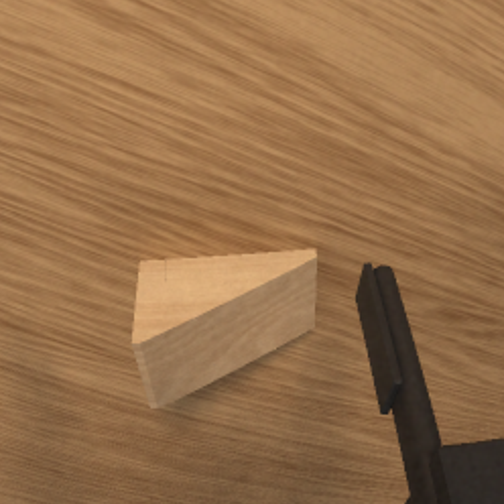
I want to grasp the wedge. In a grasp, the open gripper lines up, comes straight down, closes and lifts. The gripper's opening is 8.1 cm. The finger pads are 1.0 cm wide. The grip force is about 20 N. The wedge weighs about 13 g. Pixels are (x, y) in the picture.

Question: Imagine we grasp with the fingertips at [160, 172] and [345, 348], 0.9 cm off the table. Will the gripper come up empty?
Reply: Yes
